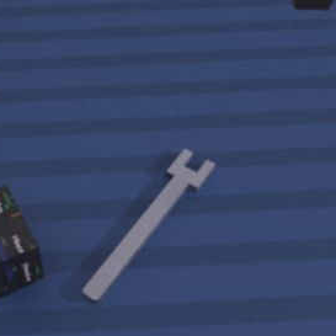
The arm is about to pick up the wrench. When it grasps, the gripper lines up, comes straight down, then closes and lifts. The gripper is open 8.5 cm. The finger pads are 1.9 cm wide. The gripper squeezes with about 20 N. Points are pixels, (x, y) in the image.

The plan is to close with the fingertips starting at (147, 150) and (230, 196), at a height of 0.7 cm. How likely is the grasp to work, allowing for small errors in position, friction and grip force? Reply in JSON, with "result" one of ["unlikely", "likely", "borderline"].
{"result": "borderline"}
